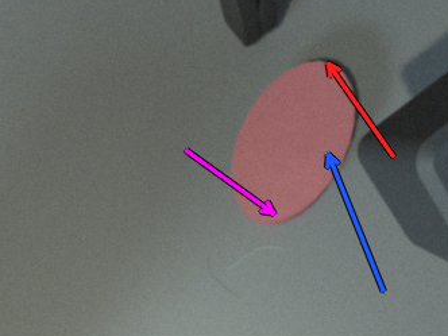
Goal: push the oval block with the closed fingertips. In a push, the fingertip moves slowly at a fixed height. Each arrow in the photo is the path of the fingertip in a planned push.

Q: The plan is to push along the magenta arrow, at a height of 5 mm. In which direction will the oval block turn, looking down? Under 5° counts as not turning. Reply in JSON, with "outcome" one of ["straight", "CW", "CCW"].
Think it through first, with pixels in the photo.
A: The push goes from [186, 151] to [273, 213].
In the photo, it goes mostly right.
The center of mass is at [293, 144].
The push's line passes below the center of mass.
Pushing right, below the center of mass, turns it counterclockwise.
Answer: {"outcome": "CCW"}
